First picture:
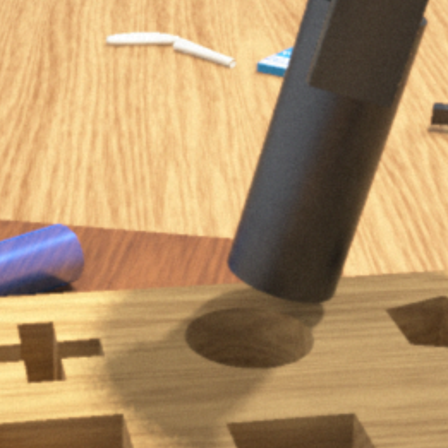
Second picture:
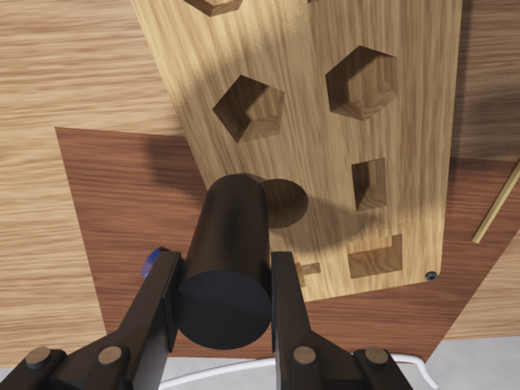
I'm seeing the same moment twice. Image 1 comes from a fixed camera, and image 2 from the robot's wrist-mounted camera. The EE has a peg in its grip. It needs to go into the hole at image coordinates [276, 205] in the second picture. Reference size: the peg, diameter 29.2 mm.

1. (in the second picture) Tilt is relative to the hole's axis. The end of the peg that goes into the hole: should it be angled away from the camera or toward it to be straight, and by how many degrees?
Toward the camera, 14°
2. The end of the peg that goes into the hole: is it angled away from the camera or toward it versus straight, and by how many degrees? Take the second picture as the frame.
Away from the camera, 14°
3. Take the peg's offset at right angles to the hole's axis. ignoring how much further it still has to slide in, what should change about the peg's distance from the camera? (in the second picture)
make it farther
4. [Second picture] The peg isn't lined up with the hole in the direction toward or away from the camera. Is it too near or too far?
Too near
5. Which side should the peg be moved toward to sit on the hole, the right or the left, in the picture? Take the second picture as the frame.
right
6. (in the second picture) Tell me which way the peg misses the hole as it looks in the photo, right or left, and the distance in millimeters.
Left, 19.3 millimeters
